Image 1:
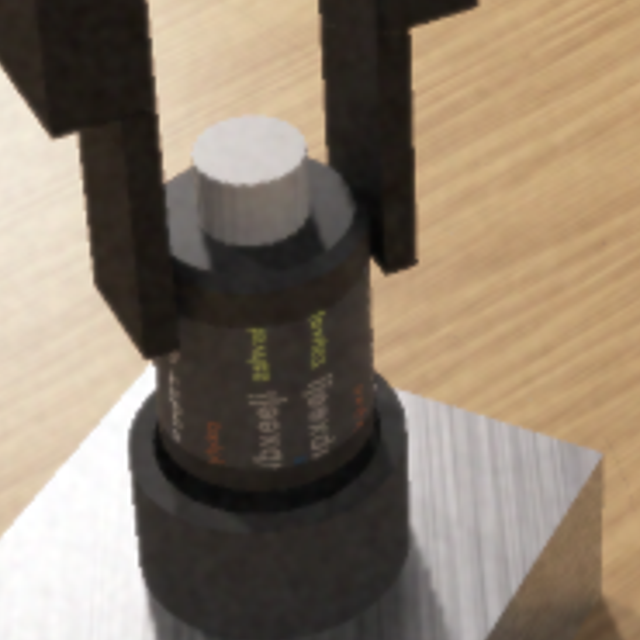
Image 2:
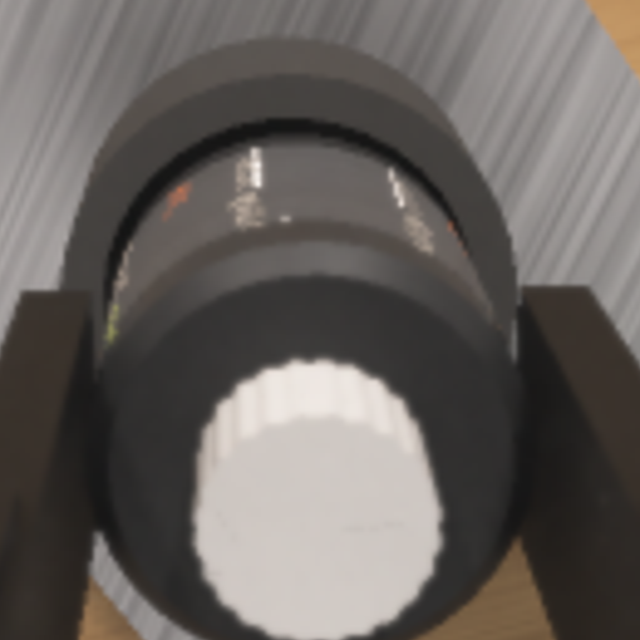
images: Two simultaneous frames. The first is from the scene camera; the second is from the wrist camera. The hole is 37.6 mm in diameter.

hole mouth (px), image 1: (267, 433)
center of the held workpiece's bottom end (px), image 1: (268, 424)
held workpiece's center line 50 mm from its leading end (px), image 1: (251, 185)
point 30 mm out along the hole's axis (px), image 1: (257, 294)
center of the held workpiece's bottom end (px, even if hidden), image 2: (293, 305)
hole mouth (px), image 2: (289, 301)
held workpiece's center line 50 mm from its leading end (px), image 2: (314, 493)
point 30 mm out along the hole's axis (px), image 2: (299, 399)
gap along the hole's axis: 0.19 cm
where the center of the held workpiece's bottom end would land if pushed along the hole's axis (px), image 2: (292, 299)
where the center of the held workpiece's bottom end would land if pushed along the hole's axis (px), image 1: (269, 432)
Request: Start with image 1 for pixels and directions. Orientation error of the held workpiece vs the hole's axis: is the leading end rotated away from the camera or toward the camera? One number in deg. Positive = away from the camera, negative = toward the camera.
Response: 0.0
